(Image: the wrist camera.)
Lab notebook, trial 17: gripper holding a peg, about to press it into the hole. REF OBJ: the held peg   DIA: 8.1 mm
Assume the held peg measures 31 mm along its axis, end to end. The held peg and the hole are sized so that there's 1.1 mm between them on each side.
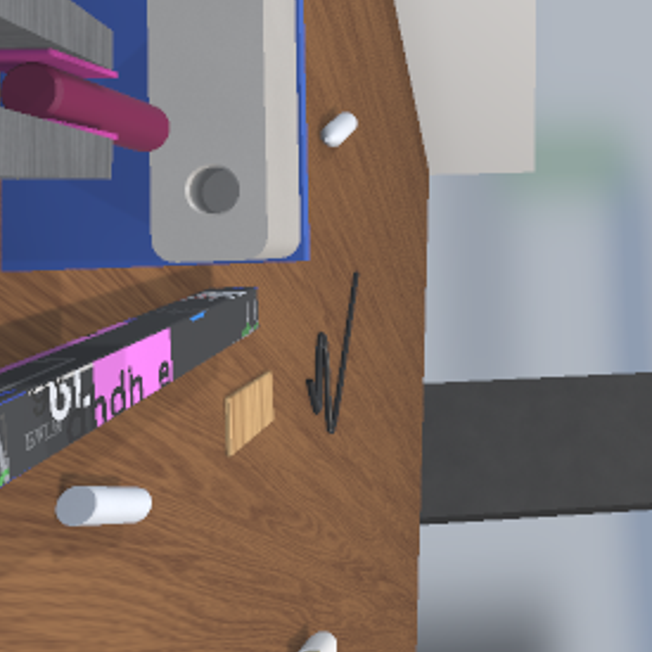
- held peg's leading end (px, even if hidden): (147, 128)
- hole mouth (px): (212, 190)
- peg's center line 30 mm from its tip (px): (32, 91)
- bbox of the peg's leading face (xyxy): [126, 108, 167, 148]
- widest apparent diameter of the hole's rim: 49 px
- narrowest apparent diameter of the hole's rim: 46 px
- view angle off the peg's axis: 28°
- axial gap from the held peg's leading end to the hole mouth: 43.9 mm
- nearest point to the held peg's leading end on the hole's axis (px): (114, 172)
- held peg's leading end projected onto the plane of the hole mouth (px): (236, 157)

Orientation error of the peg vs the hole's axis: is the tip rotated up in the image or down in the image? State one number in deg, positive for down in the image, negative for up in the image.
0

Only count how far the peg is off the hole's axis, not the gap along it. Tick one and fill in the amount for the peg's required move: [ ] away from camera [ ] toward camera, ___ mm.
Away from camera, 3.2 mm

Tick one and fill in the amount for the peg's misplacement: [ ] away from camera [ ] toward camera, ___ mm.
Toward camera, 3.2 mm

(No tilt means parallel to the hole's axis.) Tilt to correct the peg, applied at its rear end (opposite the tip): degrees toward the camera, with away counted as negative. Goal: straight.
3°

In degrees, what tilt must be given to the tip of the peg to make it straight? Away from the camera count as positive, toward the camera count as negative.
+3°
